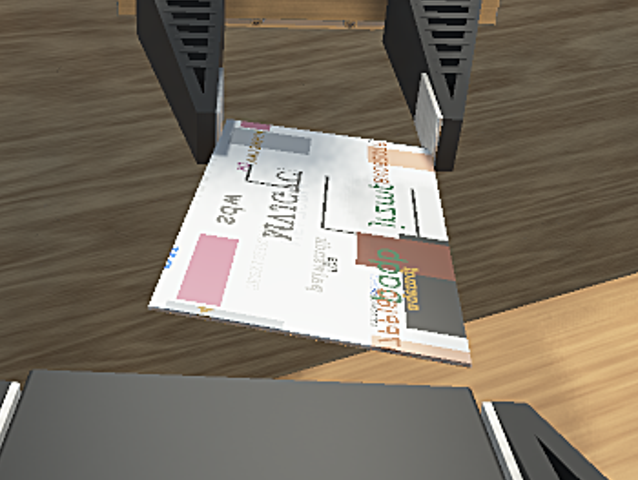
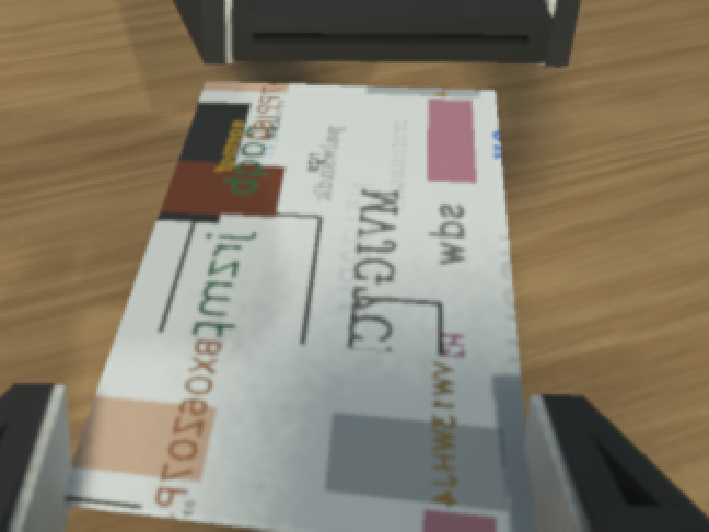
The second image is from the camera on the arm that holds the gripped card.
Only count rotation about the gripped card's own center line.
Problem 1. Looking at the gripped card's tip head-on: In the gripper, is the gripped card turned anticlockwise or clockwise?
clockwise
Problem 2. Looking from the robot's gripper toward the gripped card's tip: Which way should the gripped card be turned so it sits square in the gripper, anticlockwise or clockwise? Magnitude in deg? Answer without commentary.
clockwise, 4°
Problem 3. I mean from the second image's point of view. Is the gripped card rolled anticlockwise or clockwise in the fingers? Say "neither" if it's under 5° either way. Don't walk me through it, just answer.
neither
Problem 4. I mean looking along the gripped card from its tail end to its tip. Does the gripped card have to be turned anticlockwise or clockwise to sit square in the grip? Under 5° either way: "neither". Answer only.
neither
